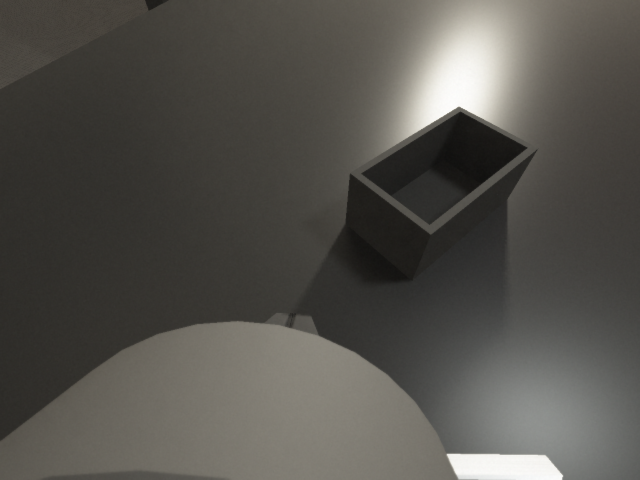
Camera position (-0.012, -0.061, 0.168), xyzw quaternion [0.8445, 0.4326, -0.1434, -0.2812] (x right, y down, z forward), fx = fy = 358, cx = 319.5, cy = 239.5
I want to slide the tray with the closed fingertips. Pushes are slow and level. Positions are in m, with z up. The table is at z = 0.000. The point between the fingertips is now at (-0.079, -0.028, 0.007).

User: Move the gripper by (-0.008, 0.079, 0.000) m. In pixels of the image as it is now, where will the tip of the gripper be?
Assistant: (401, 231)

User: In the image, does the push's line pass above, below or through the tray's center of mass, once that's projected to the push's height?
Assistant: Through it

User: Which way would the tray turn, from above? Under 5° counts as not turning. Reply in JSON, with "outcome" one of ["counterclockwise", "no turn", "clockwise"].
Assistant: {"outcome": "no turn"}
